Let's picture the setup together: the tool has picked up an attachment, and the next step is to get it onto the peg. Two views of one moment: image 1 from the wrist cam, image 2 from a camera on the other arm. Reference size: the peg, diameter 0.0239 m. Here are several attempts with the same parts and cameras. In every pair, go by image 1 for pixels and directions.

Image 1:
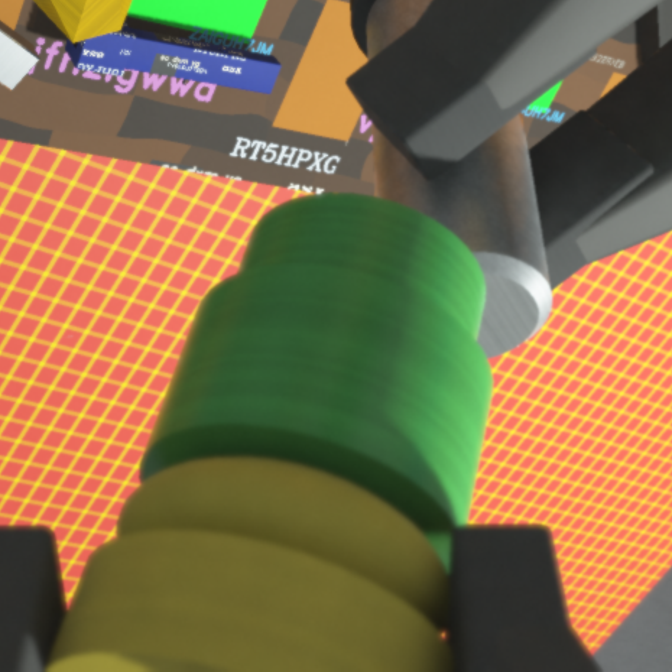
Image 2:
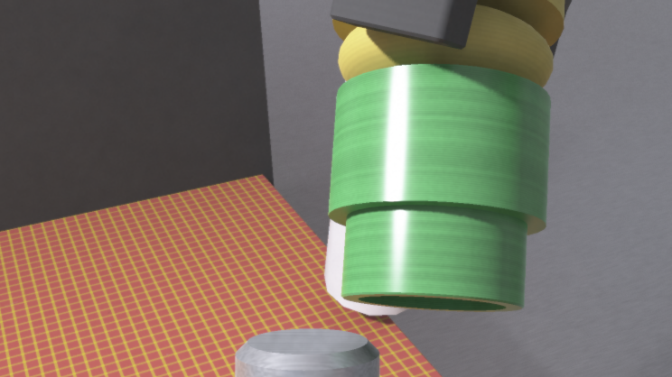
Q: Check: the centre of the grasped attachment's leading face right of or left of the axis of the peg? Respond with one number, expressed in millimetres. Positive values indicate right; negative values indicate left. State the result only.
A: -13.2
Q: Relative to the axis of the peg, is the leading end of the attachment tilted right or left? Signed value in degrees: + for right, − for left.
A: 14
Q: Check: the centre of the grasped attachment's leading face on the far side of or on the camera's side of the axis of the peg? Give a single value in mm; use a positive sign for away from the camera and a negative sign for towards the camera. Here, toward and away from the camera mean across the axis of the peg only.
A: -17.5
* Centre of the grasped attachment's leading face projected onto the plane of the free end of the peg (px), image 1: (363, 243)
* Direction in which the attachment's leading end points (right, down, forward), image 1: [0.26, -0.76, 0.59]

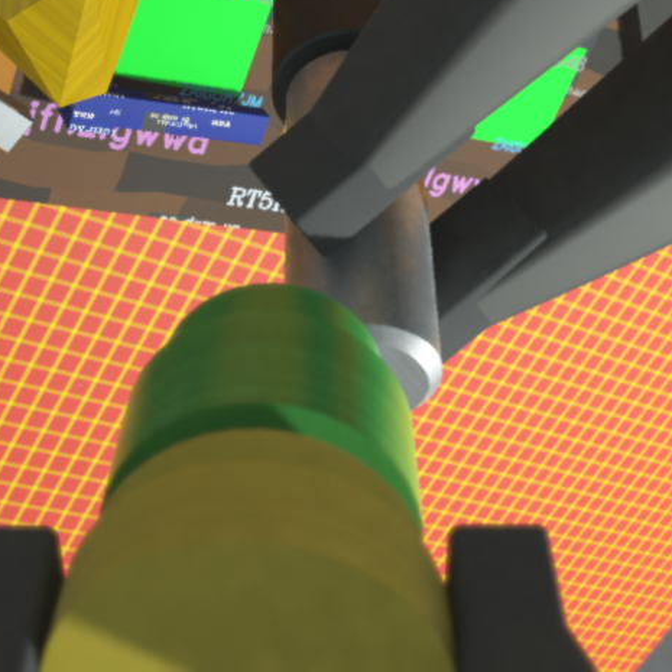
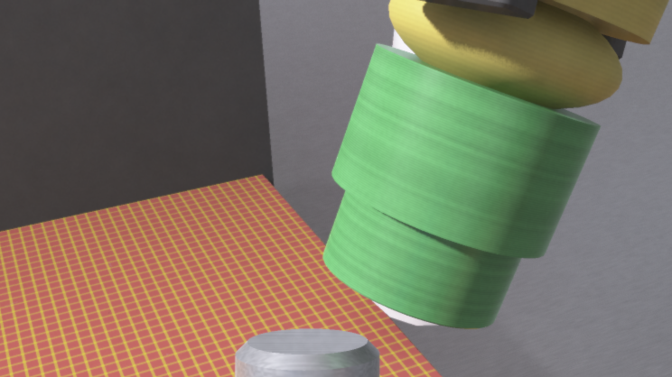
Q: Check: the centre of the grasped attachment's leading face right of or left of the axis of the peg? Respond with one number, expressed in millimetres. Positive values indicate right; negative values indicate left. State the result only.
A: -13.1
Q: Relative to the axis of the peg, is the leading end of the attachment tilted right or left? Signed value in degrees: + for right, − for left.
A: 1
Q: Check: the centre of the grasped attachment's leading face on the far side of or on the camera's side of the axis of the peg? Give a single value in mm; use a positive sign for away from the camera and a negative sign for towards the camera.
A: -12.2
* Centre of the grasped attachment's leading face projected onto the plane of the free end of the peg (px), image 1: (272, 335)
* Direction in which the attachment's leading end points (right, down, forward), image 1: [0.05, -0.43, 0.90]

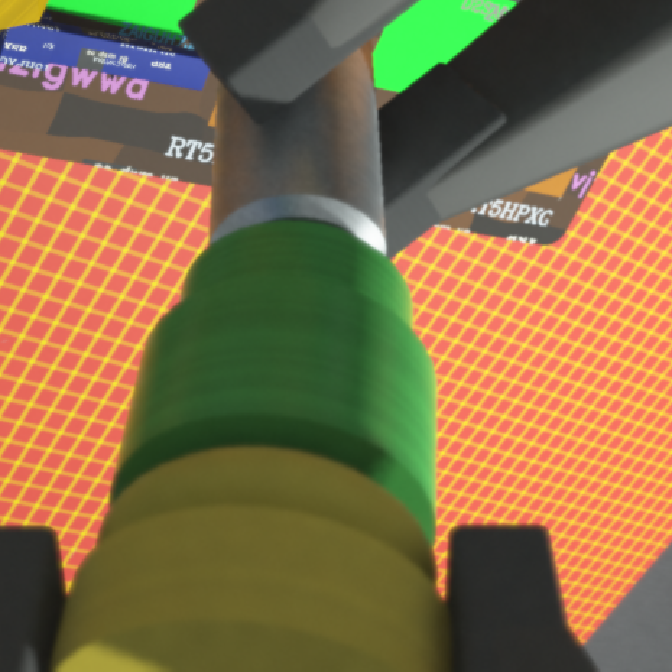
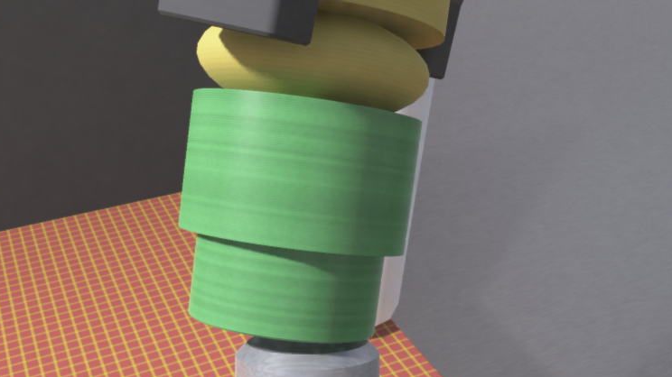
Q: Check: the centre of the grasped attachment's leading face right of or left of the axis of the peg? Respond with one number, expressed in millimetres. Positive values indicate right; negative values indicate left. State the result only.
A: -0.1
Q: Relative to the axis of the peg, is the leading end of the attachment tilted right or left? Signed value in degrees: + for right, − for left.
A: 5
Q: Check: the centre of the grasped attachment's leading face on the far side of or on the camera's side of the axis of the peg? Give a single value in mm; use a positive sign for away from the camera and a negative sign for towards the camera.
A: 5.0
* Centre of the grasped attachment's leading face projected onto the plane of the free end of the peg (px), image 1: (296, 293)
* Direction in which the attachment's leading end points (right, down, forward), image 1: [0.10, -0.66, 0.75]

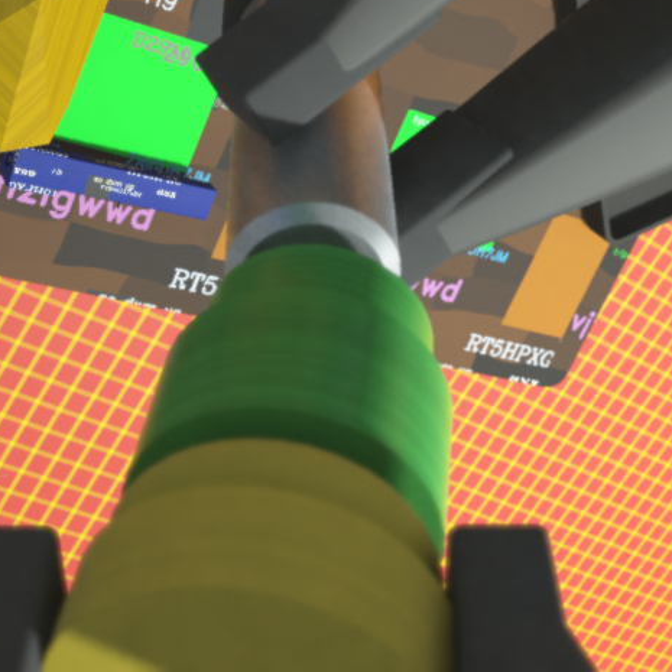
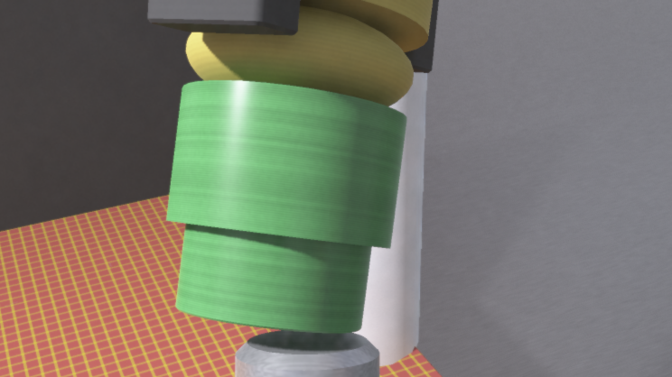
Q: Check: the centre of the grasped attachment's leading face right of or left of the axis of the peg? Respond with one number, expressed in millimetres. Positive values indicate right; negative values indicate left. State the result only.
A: 0.5
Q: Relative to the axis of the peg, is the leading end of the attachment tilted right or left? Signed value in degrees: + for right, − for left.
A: 8
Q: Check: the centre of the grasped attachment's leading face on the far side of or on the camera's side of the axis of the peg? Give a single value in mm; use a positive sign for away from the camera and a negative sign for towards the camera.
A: 7.1
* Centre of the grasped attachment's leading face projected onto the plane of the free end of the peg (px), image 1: (317, 321)
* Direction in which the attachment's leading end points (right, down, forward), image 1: [0.16, -0.57, 0.81]
